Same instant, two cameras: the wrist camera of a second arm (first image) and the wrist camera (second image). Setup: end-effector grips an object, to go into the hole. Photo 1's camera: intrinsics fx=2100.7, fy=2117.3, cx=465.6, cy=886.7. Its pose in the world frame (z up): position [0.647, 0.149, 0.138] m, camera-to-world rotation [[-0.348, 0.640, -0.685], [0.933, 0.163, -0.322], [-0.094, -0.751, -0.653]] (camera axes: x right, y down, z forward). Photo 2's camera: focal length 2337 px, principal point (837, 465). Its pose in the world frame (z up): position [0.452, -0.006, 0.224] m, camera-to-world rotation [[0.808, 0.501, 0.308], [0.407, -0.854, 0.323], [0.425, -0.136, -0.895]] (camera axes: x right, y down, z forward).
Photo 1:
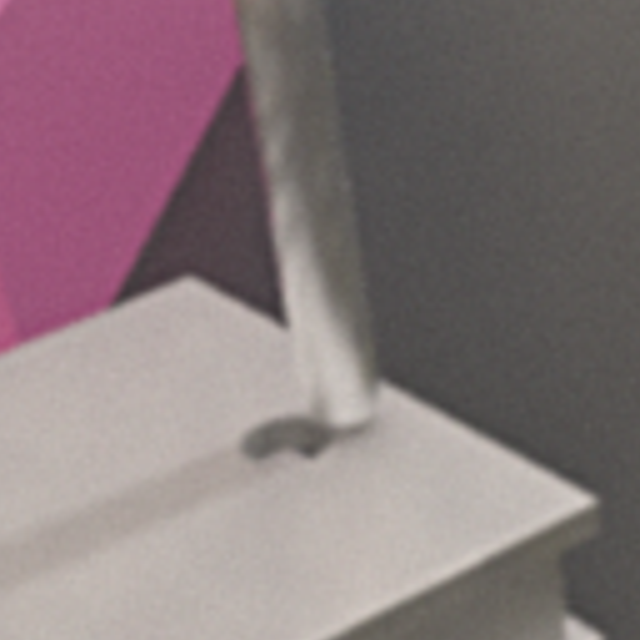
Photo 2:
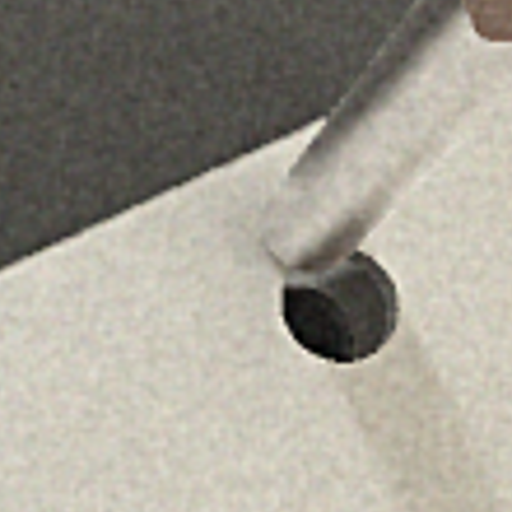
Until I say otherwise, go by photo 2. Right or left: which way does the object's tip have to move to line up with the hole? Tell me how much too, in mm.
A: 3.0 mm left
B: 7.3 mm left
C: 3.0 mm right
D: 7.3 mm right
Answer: C
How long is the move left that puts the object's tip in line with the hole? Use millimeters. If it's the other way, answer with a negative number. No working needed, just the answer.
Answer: -3.0
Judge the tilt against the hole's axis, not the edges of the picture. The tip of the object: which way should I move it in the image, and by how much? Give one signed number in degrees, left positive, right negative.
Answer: 2°
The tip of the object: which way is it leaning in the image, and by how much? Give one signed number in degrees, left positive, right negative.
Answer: -2°
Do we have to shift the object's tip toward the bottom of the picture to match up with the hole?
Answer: Yes
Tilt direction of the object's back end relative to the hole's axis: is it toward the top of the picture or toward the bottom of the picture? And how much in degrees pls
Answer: Down, 1°
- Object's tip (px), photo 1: (343, 408)
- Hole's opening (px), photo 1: (287, 440)
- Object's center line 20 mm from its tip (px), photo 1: (313, 224)
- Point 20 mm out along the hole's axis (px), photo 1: (257, 259)
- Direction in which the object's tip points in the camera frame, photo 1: [0.12, 0.77, 0.63]
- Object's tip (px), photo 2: (310, 224)
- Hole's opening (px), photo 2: (340, 304)
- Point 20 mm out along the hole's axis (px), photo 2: (401, 253)
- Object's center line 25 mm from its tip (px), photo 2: (372, 153)
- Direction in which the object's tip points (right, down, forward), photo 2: [-0.39, 0.12, 0.91]
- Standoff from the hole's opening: 1.2 mm
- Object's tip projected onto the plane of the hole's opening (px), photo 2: (307, 227)
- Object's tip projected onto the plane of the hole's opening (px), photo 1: (345, 417)
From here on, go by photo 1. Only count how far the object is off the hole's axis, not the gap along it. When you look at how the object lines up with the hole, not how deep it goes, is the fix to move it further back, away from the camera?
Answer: No
